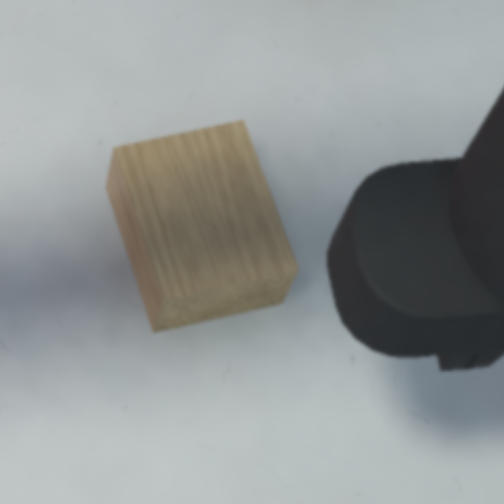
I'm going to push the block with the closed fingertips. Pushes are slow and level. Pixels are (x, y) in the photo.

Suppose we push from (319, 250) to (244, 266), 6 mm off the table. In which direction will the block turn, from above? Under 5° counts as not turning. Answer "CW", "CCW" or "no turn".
CW
